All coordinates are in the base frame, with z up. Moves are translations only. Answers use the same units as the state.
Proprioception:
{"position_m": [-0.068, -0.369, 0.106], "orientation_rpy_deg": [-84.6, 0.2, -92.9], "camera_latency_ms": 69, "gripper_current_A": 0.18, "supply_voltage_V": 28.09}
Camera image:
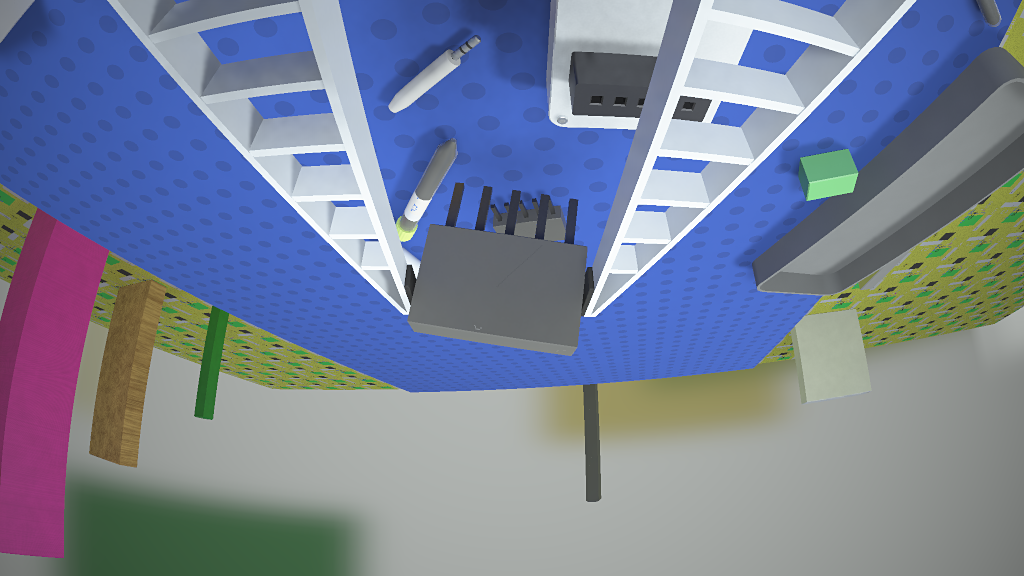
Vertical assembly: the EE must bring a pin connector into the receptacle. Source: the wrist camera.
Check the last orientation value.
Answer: [-84.6, 0.2, -92.9]

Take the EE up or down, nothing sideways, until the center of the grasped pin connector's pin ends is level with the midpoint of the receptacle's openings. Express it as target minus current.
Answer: [0.000, 0.000, -0.037]
